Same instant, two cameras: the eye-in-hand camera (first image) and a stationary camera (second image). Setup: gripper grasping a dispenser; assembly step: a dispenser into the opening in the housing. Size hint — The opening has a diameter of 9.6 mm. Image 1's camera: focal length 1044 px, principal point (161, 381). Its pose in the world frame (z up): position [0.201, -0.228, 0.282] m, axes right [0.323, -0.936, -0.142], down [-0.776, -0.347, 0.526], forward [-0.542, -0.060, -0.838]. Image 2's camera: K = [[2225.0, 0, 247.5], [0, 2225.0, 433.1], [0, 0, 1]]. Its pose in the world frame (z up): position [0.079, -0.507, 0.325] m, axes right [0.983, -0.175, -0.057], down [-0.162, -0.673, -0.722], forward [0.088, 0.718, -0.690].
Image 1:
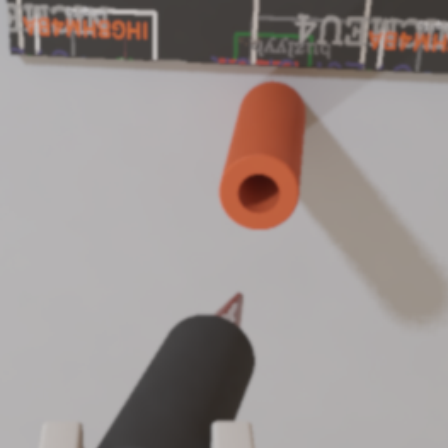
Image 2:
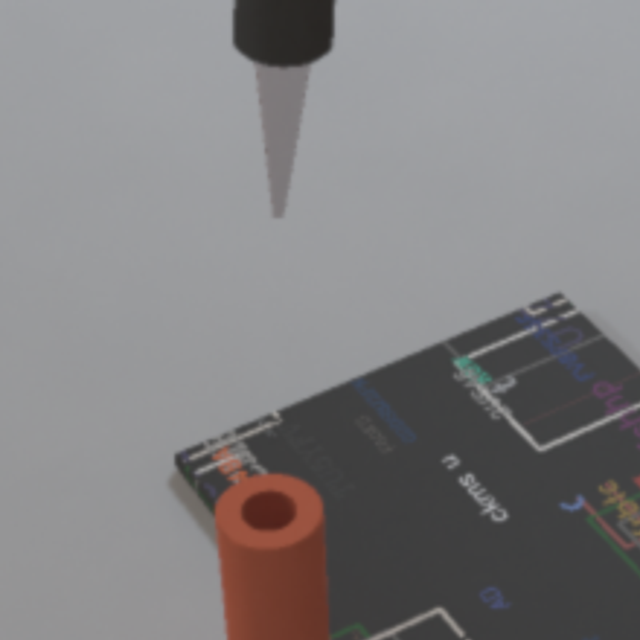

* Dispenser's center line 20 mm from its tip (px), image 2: (281, 95)
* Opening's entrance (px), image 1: (258, 193)
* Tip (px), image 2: (278, 215)
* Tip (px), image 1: (239, 297)
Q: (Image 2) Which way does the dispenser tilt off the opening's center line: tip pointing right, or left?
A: Left
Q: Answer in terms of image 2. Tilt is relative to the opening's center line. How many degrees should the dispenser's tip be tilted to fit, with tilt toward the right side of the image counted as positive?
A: 4°
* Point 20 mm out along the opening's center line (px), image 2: (262, 424)
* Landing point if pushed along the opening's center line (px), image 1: (260, 172)
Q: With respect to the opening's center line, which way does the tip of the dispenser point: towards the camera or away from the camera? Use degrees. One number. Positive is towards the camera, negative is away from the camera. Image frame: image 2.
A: 8
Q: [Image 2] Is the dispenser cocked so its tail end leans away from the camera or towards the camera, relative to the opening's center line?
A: Away
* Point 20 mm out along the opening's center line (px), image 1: (252, 229)
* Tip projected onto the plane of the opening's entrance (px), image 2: (295, 500)
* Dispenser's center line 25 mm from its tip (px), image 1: (212, 350)
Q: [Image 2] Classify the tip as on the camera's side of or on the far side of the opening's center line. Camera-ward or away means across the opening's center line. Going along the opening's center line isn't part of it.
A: Far side
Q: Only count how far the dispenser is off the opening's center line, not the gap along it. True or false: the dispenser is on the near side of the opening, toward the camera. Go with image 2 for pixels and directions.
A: False
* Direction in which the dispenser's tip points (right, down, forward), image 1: [0.23, -0.40, 0.89]
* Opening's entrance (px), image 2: (268, 510)
